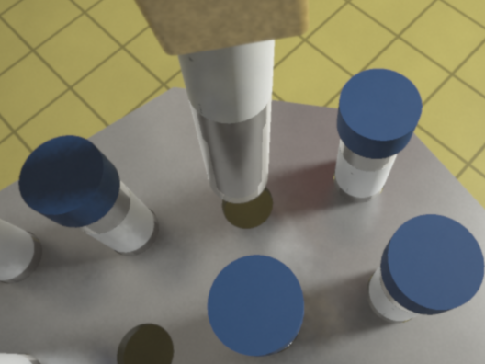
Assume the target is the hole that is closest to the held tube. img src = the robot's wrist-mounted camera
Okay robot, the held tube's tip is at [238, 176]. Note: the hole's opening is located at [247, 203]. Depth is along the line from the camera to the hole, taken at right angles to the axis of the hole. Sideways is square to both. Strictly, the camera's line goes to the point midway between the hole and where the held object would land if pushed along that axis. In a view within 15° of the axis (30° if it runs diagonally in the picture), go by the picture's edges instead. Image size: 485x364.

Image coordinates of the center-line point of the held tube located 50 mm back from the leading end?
[229, 85]
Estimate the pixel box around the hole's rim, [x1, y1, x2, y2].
[221, 179, 273, 228]
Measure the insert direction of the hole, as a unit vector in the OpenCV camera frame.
[0.04, 0.40, 0.91]
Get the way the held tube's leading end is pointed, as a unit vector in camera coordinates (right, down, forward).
[-0.05, 0.43, 0.90]
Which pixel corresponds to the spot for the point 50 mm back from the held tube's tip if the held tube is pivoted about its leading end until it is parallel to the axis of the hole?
[208, 91]
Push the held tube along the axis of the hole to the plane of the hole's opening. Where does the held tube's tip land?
[249, 206]
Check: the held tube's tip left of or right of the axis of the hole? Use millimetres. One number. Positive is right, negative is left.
0.3
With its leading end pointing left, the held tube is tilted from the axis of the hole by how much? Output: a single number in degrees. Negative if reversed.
5
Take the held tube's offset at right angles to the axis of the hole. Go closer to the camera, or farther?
Farther.
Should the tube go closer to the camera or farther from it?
Farther
